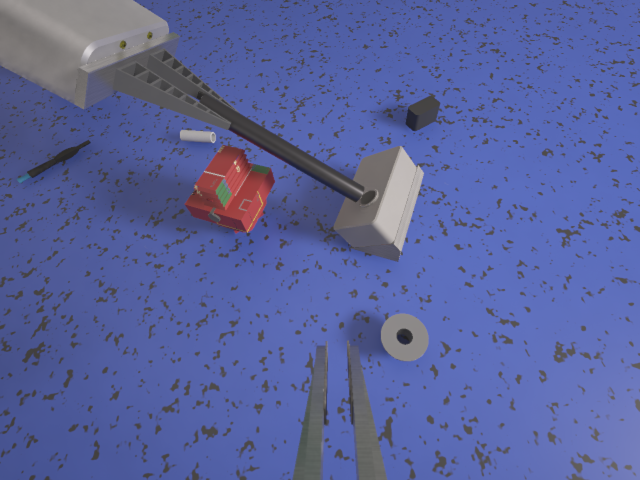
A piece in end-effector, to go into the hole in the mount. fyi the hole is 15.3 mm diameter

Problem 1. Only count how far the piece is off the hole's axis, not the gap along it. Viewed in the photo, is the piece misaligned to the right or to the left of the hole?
Left

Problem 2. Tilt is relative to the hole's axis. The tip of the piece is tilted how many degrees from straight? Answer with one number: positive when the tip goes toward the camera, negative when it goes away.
+13°

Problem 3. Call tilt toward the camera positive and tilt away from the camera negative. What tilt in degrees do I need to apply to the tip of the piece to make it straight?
-13°

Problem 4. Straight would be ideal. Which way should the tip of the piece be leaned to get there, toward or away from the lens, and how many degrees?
Away from the lens, 13°

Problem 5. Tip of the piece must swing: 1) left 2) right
1

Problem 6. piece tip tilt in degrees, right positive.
17

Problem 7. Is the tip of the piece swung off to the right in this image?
Yes.
